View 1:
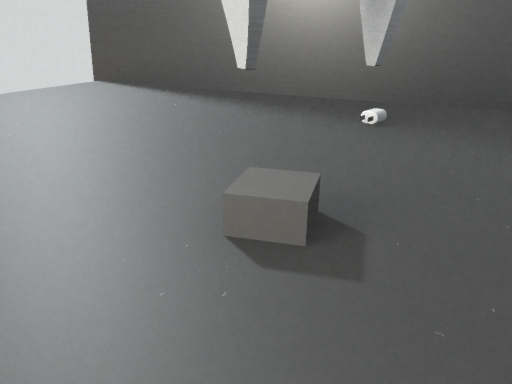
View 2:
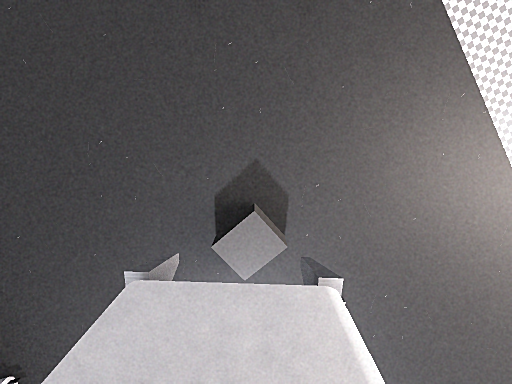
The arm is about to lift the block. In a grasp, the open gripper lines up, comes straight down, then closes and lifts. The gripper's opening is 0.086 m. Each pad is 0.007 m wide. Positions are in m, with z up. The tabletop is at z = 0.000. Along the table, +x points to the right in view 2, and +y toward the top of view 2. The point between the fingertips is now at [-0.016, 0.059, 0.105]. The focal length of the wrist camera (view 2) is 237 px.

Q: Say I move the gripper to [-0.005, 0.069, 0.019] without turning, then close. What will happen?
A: It slips out as the fingers close.

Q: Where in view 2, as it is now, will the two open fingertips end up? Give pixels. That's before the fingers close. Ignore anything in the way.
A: [214, 207] and [296, 209]

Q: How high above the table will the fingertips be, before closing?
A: 0.019 m

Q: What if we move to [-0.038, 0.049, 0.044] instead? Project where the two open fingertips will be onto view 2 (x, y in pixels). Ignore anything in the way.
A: [177, 234] and [266, 236]

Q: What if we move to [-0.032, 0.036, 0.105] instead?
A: [159, 285] and [276, 288]

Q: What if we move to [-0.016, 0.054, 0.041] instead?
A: [200, 228] and [288, 231]

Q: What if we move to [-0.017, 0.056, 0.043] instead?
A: [198, 227] and [287, 229]

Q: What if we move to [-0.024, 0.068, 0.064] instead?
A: [184, 223] and [283, 227]

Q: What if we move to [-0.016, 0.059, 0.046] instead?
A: [199, 225] and [289, 228]

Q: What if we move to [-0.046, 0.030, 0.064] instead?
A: [162, 263] and [257, 266]

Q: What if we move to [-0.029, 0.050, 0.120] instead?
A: [152, 280] and [283, 284]
